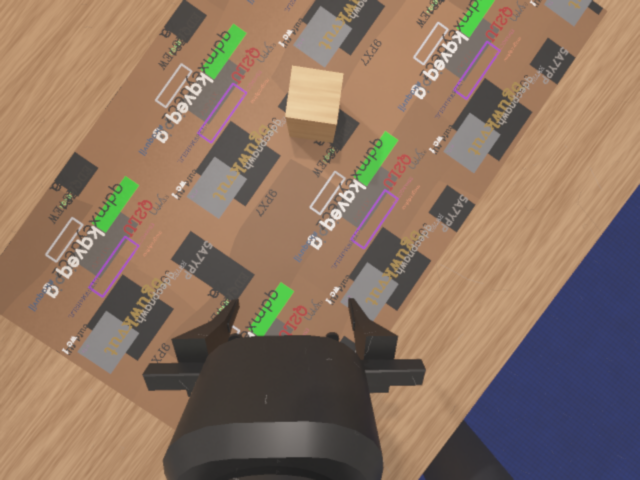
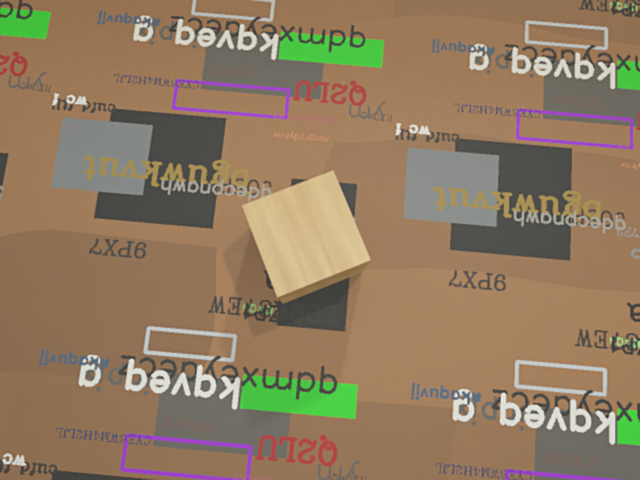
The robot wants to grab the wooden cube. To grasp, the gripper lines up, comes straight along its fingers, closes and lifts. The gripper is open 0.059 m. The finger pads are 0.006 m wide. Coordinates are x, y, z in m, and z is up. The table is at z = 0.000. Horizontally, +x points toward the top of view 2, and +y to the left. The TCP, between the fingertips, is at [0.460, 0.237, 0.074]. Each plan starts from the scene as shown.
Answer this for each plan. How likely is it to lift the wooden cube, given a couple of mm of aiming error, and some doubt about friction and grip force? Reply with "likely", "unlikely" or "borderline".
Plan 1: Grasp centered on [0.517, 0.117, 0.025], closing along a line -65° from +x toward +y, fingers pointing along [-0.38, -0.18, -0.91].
likely
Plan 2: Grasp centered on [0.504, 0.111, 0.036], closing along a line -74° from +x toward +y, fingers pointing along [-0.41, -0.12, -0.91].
borderline
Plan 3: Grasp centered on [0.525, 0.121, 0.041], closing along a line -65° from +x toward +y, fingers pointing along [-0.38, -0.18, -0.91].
unlikely
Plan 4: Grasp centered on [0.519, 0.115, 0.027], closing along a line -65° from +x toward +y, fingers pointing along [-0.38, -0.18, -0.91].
likely
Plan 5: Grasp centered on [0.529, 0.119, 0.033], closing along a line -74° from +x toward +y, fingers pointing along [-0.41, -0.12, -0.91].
likely
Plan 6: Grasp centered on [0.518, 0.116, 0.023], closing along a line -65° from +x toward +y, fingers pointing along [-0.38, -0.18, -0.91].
likely
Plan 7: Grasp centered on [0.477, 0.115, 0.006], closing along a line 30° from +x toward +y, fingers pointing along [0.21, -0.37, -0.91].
unlikely
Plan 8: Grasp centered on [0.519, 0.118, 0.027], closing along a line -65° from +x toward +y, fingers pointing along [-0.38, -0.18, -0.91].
likely
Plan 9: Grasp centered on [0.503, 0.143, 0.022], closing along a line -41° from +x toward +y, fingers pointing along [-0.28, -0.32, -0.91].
unlikely
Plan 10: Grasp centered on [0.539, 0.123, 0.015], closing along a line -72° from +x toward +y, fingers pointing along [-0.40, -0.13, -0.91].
unlikely
